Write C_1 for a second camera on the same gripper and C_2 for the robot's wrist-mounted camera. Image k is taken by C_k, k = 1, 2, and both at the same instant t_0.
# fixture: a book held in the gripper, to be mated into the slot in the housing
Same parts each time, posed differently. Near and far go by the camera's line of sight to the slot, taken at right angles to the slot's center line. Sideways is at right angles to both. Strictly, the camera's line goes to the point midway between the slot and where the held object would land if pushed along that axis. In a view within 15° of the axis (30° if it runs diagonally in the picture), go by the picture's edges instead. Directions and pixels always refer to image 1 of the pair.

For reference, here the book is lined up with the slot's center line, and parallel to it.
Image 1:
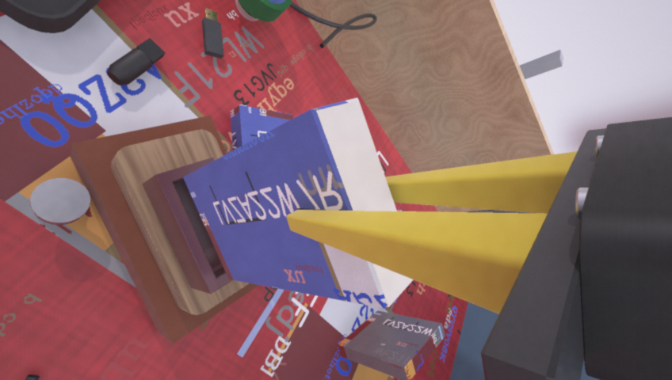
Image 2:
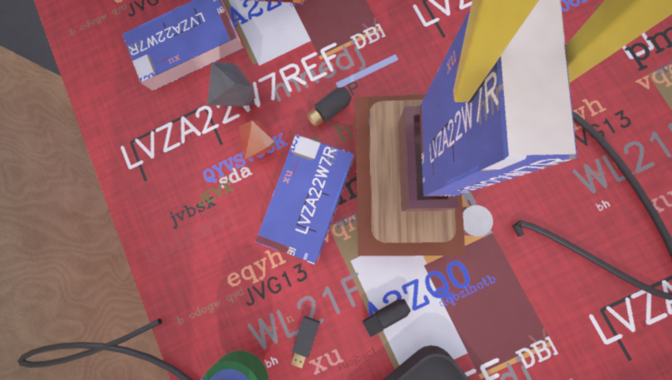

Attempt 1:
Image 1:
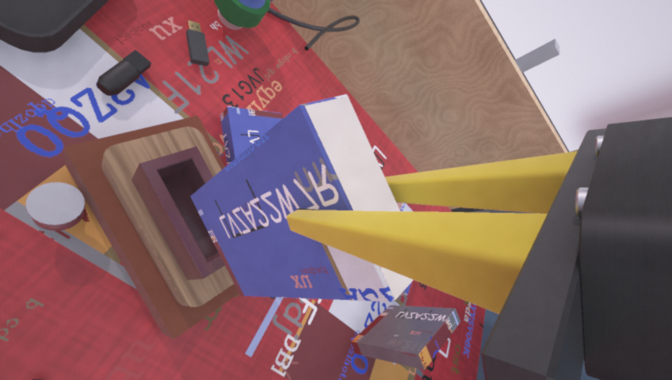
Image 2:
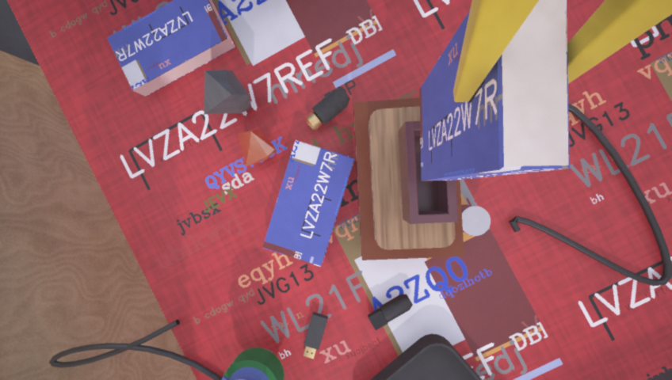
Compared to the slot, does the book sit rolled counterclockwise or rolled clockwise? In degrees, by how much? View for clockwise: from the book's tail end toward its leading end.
2° clockwise
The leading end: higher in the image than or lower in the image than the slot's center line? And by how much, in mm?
25.0 mm lower
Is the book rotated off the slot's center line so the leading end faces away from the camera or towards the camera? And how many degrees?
0°
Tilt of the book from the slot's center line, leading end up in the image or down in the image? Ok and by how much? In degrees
0°
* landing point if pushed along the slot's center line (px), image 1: (219, 242)

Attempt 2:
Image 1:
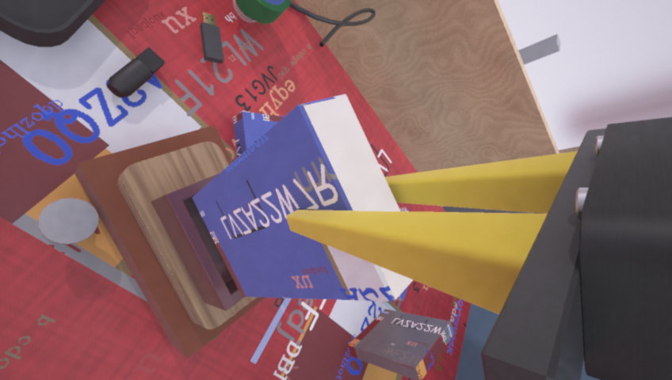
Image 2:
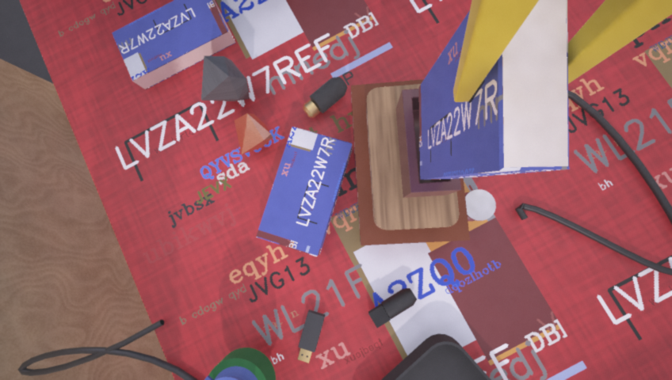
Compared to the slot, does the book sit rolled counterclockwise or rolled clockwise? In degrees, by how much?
2° clockwise
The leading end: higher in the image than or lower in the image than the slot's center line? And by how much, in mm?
0.1 mm higher
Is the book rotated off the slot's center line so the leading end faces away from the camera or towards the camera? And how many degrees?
4° away
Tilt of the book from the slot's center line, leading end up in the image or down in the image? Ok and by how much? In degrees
6° down
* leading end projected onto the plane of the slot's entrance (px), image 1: (224, 239)

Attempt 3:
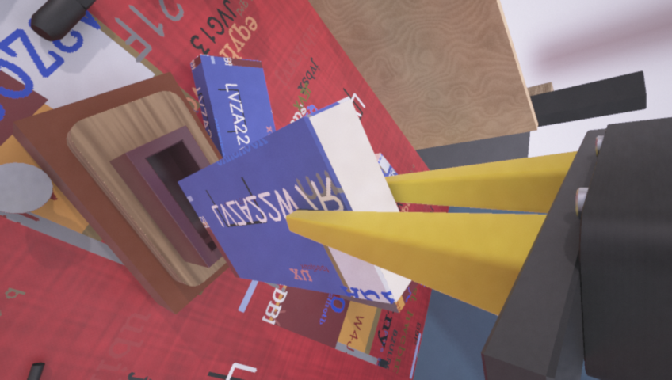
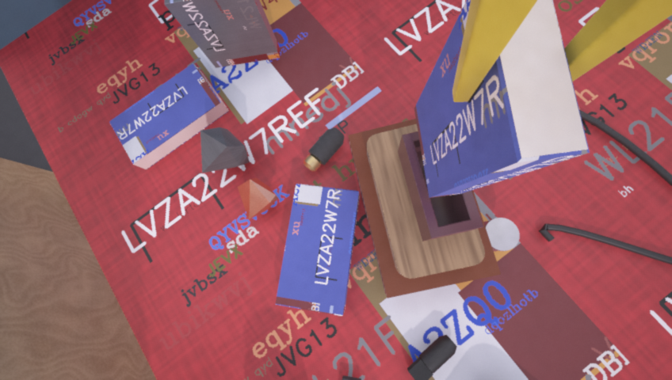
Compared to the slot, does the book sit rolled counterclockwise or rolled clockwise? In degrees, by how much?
5° clockwise
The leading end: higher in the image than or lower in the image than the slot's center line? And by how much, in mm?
15.1 mm lower
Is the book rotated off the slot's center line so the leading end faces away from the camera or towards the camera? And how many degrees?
4° away
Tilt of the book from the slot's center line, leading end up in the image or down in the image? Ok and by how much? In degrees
4° down
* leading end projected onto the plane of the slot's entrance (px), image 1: (214, 221)

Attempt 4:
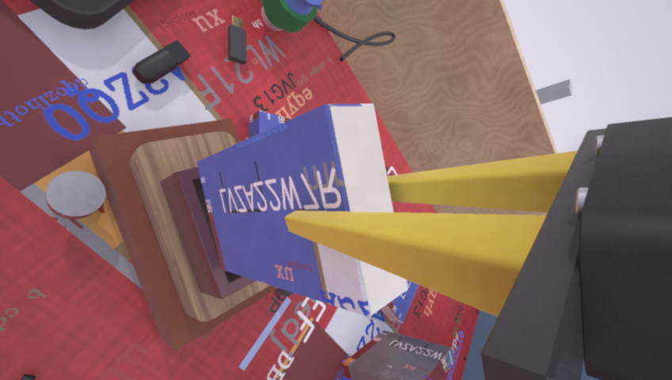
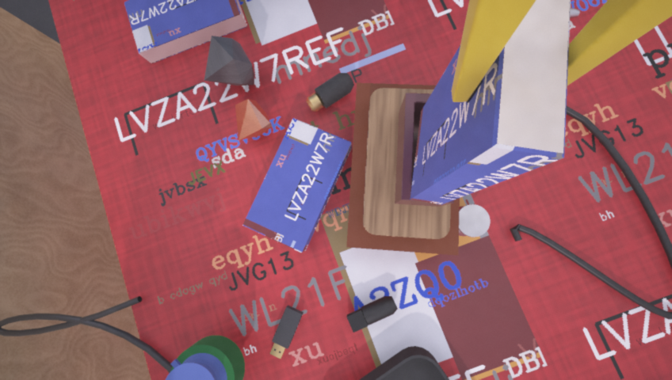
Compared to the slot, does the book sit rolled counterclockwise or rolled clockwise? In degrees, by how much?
5° clockwise
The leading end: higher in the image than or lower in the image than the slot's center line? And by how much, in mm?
8.7 mm higher
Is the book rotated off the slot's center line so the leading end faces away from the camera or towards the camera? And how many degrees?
2° away
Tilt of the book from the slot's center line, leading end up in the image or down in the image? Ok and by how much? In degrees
3° up
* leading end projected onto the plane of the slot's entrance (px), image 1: (223, 212)

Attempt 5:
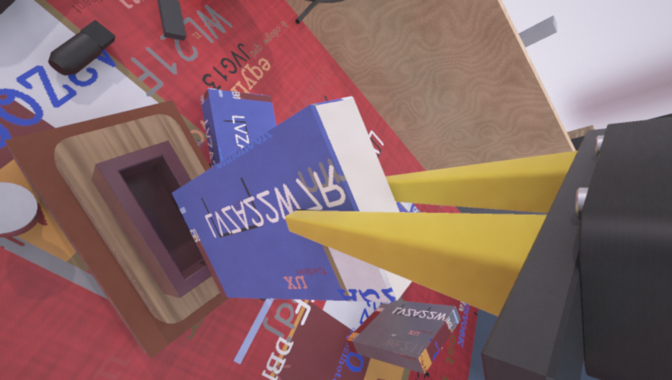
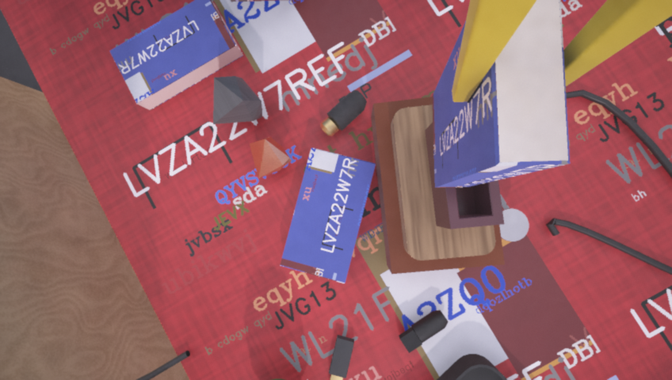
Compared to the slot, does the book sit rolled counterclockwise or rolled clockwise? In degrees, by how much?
5° clockwise
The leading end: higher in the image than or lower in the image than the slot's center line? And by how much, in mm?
18.6 mm lower
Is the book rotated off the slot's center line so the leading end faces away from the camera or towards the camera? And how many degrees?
5° towards
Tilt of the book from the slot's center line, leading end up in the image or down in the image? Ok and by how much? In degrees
1° down
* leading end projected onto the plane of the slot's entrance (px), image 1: (213, 237)
